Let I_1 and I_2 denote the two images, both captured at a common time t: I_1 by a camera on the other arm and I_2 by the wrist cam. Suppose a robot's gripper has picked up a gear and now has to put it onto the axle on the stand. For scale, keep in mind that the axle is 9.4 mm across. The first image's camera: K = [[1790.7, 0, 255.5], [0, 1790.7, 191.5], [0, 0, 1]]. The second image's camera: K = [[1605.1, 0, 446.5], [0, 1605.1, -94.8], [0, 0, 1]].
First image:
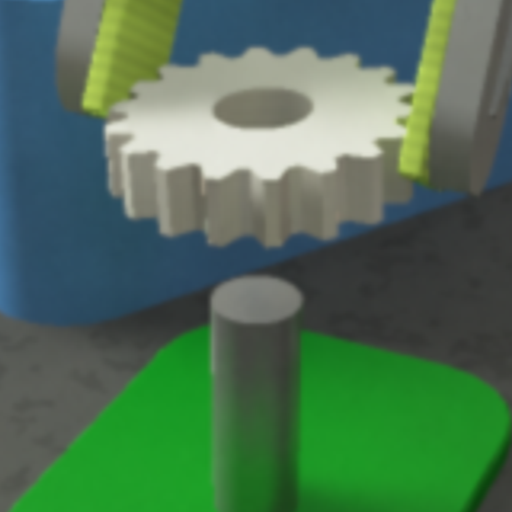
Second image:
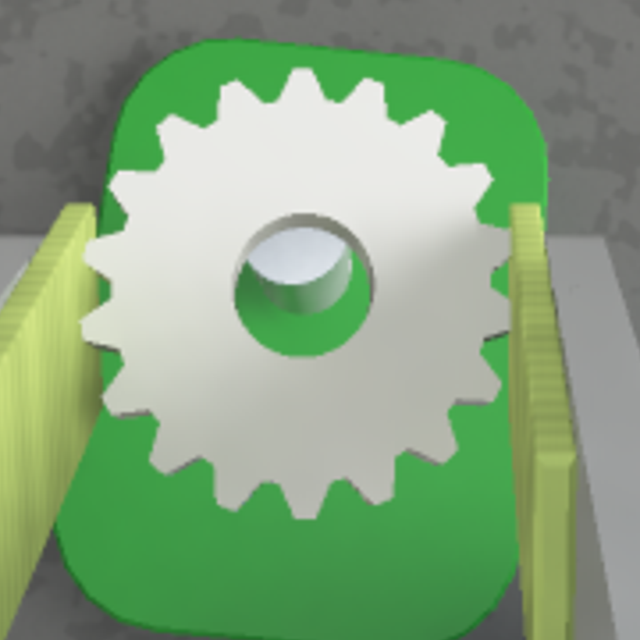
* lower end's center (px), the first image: [266, 172]
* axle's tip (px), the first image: [256, 299]
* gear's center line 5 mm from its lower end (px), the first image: [264, 128]
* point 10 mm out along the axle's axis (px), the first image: [256, 213]
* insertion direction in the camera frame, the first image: [0.00, 0.88, 0.47]
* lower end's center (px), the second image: [302, 295]
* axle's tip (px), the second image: [293, 228]
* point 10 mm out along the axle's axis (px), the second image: [288, 209]
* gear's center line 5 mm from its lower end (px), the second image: [303, 287]
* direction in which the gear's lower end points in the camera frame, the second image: [-0.09, 0.34, 0.94]
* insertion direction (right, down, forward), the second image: [-0.05, 0.34, 0.94]
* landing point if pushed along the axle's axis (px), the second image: [307, 310]
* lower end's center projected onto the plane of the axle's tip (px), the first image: [266, 265]
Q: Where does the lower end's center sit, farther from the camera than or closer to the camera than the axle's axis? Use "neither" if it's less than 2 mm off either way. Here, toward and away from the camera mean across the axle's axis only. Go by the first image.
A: farther
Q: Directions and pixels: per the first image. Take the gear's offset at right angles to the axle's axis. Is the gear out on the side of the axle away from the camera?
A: Yes
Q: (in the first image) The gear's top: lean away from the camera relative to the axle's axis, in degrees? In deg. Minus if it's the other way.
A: 1
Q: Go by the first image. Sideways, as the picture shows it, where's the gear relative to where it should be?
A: Too far right
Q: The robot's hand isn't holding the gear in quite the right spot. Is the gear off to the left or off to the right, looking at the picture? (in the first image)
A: It's off to the right.
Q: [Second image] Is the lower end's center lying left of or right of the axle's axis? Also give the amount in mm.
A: 1.4 mm right
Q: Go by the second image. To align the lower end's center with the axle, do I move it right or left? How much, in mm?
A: 1.4 mm left
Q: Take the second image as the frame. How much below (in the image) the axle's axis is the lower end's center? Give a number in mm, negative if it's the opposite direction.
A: 6.8
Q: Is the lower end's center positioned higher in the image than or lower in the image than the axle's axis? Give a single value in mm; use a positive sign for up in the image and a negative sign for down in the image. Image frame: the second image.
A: -6.8
